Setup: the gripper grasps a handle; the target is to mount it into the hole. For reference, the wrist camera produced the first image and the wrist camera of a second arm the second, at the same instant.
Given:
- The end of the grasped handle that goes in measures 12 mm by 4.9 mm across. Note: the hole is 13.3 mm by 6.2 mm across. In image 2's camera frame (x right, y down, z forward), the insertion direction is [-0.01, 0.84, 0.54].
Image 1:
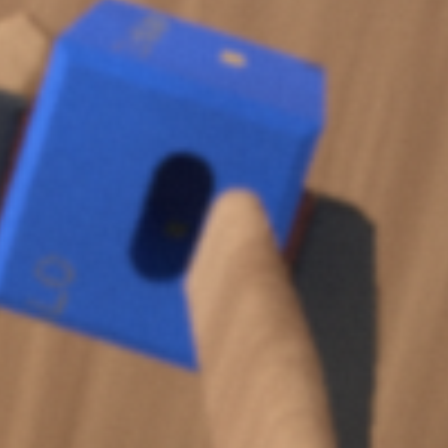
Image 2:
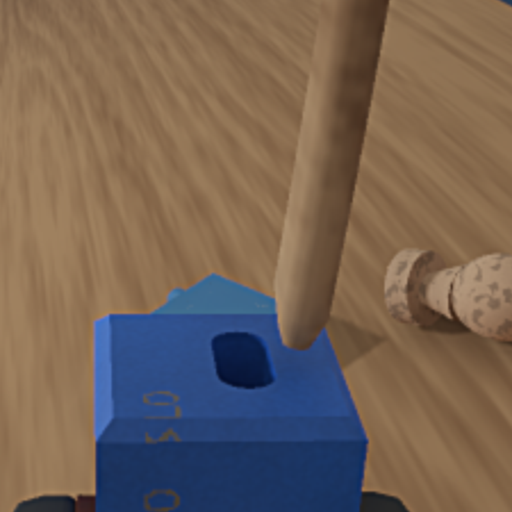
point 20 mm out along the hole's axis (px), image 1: (156, 257)
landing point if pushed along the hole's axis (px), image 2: (292, 359)
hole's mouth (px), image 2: (242, 358)
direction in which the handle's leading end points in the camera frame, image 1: [-0.04, -0.30, 0.95]

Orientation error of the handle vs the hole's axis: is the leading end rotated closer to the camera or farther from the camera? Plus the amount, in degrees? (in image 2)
closer, 1°

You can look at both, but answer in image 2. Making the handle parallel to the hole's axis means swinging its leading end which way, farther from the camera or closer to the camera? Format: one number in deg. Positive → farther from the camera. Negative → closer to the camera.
1
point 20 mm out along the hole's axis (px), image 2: (252, 178)
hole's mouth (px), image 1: (172, 218)

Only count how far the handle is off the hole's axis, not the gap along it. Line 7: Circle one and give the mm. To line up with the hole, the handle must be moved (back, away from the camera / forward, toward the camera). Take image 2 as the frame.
Forward, toward the camera, 0.8 mm

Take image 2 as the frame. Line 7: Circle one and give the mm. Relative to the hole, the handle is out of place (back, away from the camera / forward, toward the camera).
Back, away from the camera, 0.8 mm
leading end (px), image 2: (294, 334)
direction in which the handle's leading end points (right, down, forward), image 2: [-0.11, 0.84, 0.53]

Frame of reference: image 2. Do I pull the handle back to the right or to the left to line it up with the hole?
left
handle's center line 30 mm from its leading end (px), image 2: (344, 56)
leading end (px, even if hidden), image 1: (223, 241)
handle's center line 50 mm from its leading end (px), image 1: (259, 386)

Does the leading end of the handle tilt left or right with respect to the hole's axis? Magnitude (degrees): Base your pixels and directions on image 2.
left, 6°

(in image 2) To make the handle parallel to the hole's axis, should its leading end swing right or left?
right
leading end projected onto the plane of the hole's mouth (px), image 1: (224, 236)

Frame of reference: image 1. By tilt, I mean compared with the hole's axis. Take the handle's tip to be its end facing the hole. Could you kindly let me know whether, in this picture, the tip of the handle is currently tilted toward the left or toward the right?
The tip is tilted toward the left.

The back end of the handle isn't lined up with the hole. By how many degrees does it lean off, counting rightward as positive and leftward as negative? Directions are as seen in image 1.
+6°
